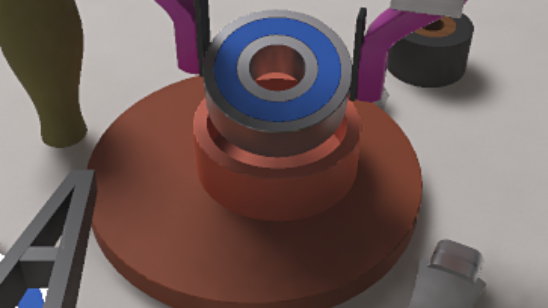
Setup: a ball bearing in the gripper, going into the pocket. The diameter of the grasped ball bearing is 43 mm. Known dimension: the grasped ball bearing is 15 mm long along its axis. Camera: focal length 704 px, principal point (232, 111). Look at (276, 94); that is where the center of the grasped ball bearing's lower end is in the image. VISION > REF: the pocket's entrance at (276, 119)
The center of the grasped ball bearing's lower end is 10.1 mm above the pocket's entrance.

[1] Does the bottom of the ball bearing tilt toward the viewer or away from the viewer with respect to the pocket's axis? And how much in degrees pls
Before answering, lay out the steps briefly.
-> Bottom at (276, 94)
10 mm back along its center line: (277, 76)
If it were straight, that would be at (276, 67)
The difference has a component of 6.8 px toward the viewer
At about 1.98 px/mm, that's 6.8 / 1.98 = 3.4 mm
Its tail end leans asin(3.4 / 10) = 20° that way, so its bottom points away from the viewer
Answer: Away, 20 degrees
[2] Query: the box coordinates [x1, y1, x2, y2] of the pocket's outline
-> [206, 78, 347, 168]
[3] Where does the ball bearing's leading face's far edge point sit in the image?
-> (277, 38)
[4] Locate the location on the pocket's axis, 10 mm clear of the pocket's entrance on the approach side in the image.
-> (276, 94)
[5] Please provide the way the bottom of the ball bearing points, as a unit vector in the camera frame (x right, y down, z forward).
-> [0.03, 0.52, 0.86]
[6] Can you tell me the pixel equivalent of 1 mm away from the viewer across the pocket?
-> 2.0
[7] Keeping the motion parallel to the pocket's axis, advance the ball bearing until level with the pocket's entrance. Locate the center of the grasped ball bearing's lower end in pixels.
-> (275, 120)
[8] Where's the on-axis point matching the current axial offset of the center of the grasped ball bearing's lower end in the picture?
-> (276, 94)
